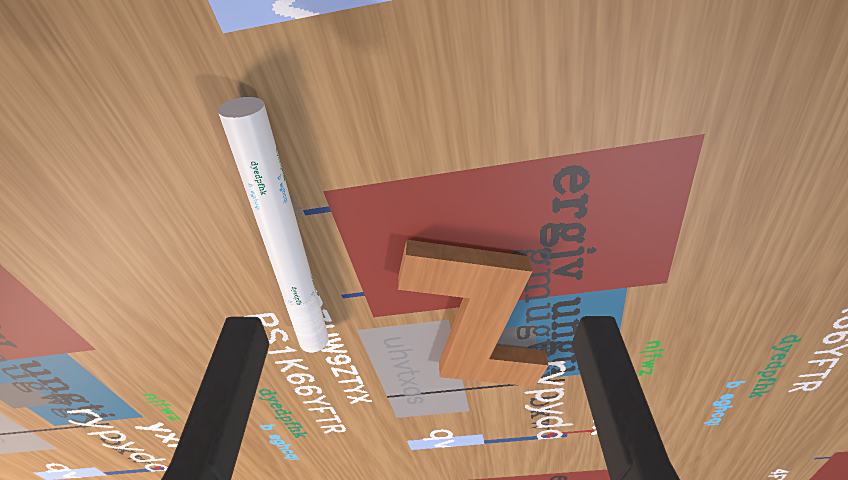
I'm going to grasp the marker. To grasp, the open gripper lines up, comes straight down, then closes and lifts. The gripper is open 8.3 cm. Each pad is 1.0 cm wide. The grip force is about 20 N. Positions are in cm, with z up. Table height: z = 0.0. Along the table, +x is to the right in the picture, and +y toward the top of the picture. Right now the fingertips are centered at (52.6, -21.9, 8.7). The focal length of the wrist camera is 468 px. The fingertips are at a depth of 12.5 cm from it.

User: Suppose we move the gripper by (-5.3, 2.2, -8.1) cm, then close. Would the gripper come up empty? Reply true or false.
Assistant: false

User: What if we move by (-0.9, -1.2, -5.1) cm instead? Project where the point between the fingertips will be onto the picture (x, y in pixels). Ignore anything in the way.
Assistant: (396, 237)

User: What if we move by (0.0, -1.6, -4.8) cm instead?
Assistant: (421, 250)

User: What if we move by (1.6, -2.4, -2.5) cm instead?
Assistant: (468, 312)

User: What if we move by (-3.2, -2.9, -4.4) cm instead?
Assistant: (335, 282)
